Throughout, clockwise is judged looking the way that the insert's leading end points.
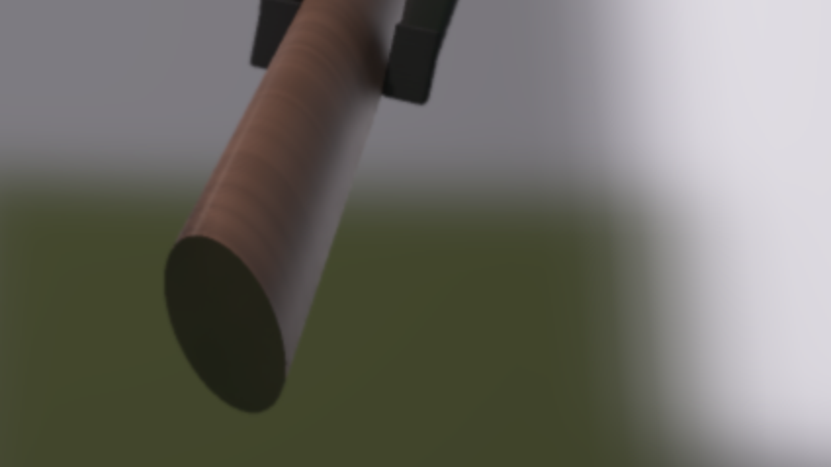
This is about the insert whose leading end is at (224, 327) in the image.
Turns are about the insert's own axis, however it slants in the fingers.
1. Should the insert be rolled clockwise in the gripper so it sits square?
no
